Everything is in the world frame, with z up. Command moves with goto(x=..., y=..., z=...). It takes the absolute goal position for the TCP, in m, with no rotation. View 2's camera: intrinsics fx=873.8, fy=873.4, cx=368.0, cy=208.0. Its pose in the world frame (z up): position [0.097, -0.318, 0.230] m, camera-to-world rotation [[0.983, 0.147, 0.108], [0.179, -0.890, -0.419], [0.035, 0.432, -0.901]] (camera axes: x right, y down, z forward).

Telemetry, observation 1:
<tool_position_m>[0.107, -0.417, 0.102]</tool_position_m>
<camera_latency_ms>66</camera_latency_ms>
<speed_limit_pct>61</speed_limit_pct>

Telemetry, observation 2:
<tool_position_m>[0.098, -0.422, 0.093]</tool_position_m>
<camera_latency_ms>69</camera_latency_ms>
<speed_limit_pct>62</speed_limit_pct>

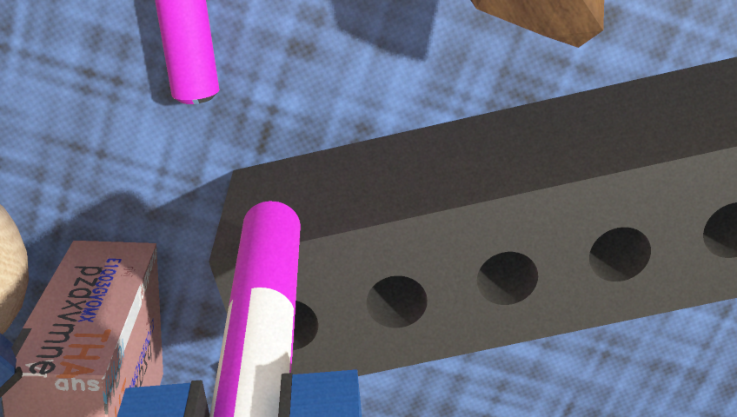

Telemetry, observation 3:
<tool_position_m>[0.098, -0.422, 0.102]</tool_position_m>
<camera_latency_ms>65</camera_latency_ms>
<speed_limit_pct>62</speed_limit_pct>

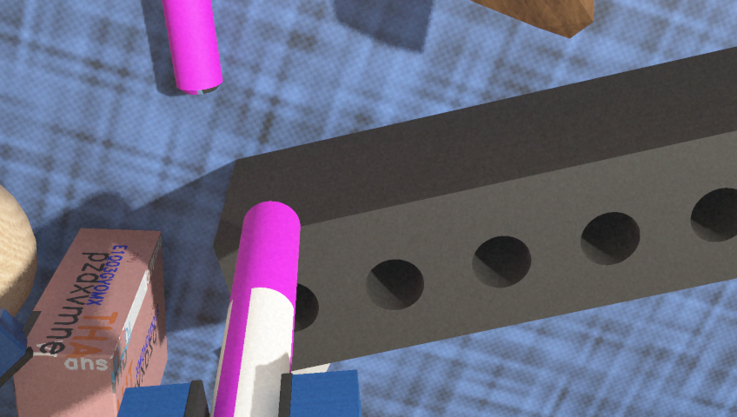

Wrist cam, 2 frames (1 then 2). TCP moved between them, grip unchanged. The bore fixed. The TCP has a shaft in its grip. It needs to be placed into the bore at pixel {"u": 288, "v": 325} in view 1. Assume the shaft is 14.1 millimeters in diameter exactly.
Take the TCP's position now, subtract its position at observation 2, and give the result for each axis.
[0.000, 0.000, 0.009]
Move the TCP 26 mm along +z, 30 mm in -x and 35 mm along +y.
goto(x=0.068, y=-0.387, z=0.128)
